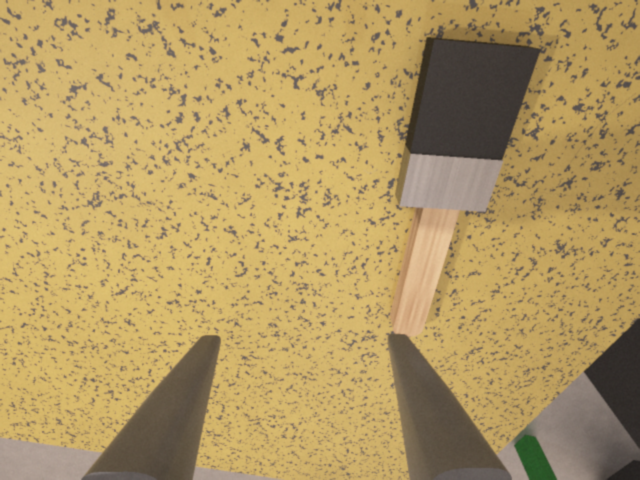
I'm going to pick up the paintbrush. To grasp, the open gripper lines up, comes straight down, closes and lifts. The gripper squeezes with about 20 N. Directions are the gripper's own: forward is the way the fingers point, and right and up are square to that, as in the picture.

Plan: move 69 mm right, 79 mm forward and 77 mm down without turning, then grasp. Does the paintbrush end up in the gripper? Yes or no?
No

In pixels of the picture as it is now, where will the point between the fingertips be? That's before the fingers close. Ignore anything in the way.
(420, 330)

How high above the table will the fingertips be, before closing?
5 mm
